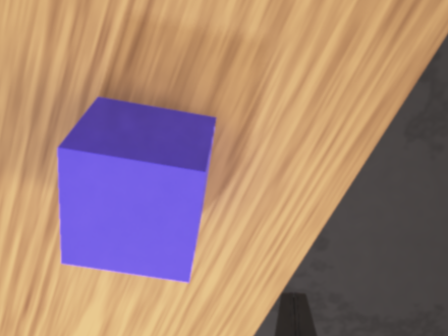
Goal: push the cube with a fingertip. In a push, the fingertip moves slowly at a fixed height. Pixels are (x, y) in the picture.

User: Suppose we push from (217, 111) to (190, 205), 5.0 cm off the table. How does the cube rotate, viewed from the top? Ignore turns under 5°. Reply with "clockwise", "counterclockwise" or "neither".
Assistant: clockwise

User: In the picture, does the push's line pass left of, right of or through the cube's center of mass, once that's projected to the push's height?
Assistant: Right of it

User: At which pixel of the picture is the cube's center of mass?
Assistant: (142, 187)
